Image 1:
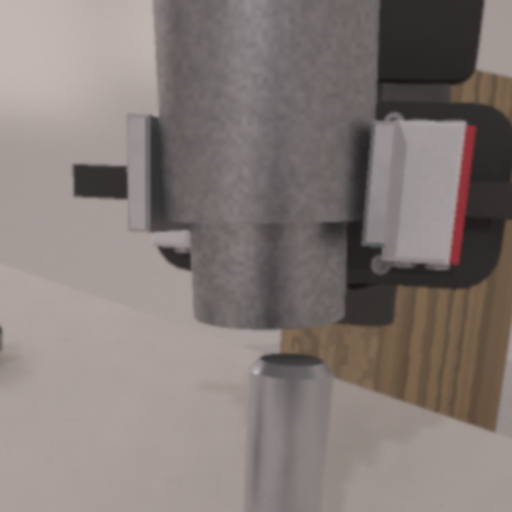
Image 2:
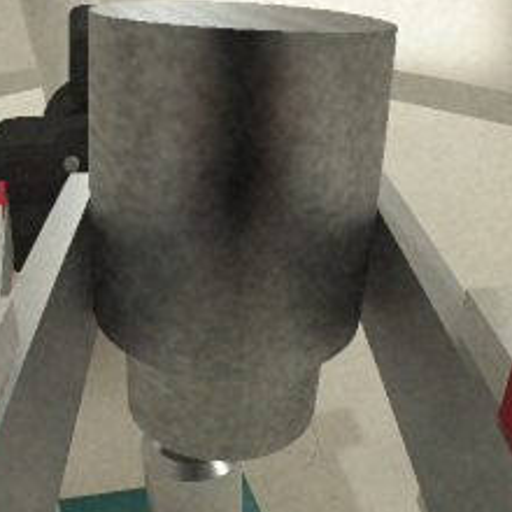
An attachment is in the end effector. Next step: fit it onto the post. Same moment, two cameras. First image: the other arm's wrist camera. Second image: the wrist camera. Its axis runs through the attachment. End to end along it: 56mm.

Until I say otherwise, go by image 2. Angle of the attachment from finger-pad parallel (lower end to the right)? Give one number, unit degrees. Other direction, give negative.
-3

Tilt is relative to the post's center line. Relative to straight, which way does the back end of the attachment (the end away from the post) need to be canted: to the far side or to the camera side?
Camera side

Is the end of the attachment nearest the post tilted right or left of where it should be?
left
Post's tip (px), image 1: (291, 359)
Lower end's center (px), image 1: (269, 315)
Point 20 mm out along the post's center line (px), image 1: (298, 248)
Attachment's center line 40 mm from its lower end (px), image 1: (266, 74)
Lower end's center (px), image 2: (221, 399)
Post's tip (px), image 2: (191, 436)
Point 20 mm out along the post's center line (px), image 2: (186, 334)
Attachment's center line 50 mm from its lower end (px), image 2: (240, 60)
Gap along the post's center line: 7.8 mm
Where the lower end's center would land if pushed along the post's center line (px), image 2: (221, 435)
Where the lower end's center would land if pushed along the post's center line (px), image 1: (267, 357)

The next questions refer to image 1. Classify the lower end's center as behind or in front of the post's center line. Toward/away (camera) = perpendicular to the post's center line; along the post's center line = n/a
Behind
